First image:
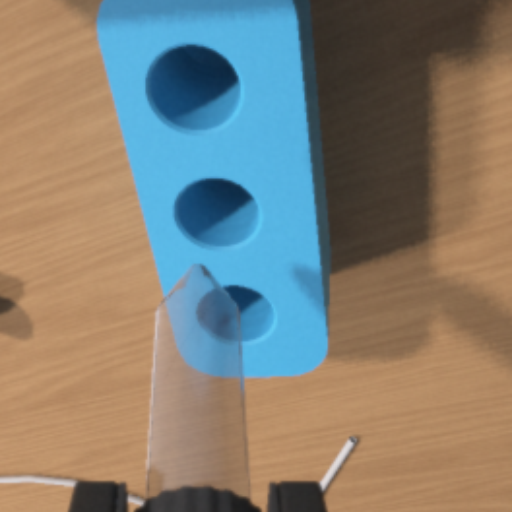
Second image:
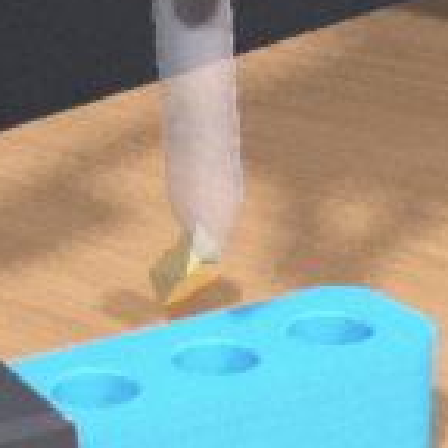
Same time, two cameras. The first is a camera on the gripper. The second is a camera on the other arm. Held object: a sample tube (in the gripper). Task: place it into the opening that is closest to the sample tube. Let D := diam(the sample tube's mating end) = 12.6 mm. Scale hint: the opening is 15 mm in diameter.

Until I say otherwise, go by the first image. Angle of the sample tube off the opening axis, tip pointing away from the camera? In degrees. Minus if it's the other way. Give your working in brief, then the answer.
If it were straight, the sample tube would be seen about 40° from end-on
It's seen about 38° from end-on
Its rear end leans 40 - 38 = 2° towards the camera, so its tip points away from the camera
So: 2
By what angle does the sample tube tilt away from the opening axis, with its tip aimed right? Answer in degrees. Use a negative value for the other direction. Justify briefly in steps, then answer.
Tip at [198, 271]
30 mm back along its center line: [198, 413]
If it were straight, that would be at [164, 412]
The difference has a component of 33.2 px right
At about 7.6 px/mm, that's 33.2 / 7.6 = 4.4 mm
Its rear end leans asin(4.4 / 30) = 8° that way, so its tip points left
So: -8
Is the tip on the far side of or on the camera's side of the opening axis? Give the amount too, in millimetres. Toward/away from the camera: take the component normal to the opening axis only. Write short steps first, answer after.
The first image: tip at [198, 271], opening at [217, 215]
The second image: tip at [209, 262], opening at [215, 356]
Let g be the gap along the axis, d the offset away from the first image's camera, and s the offset to the right in the first image
s ≈ -1.1 mm
In the first image it looks 9.5 mm out along the axis: 0.58 g + 0.82 d + 0.01 s = 9.5
In the second image it looks 16.2 mm out along the axis: 0.92 g + 0.09 d + 0.39 s = 16.2
Solving: g = 18.2 mm, d = -1.3 mm
So: 1.3 mm to the camera's side
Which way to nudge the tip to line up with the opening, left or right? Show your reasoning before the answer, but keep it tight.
Tip at [198, 271], opening at [217, 215]
Gap along the axis ≈ 18.3 mm
Pushed straight in, it lands at [213, 207]
Its miss has a component of 6.0 px left
Scale that way ≈ 5.56 px/mm
Offset = 6.0 / 5.56 = 1.1 mm
So: right
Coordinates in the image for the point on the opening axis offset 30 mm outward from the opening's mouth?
[191, 327]
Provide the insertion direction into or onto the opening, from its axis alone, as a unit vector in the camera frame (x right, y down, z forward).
[0.15, -0.62, 0.77]
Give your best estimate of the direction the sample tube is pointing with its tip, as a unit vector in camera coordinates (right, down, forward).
[0.00, -0.62, 0.78]
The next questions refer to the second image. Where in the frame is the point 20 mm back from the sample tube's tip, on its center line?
[201, 147]
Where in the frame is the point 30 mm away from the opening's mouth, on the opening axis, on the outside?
[215, 195]
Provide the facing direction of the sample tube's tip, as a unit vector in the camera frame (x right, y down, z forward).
[0.10, 0.96, 0.26]
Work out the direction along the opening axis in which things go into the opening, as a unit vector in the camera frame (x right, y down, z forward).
[0.06, 0.92, 0.39]
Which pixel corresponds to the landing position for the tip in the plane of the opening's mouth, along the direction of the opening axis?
[208, 359]
